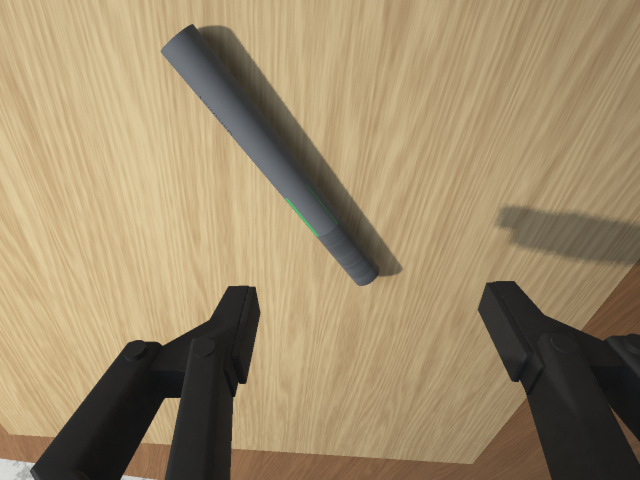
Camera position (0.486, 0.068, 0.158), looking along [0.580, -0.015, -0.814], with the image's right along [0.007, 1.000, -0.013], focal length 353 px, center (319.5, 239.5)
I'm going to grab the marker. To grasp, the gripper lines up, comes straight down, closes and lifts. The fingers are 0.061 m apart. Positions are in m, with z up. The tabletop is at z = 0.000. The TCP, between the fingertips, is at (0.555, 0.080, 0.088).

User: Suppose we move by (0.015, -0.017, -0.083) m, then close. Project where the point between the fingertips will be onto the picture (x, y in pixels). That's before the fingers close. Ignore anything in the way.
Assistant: (315, 199)

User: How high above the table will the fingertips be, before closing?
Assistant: 0.005 m

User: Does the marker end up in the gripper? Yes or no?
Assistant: Yes

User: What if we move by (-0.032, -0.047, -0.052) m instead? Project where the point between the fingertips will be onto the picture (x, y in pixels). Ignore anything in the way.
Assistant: (224, 121)

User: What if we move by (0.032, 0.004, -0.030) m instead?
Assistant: (364, 300)

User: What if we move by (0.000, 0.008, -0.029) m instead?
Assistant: (384, 236)

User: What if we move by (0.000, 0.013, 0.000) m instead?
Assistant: (415, 297)
